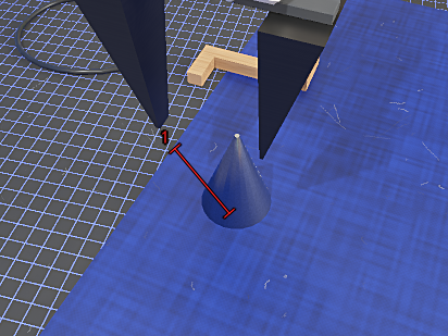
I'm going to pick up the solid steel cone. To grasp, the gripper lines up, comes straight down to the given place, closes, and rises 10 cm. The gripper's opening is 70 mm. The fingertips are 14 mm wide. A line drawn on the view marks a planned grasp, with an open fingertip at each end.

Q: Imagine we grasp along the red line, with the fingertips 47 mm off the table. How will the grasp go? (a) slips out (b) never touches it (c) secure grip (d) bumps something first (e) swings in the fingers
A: b
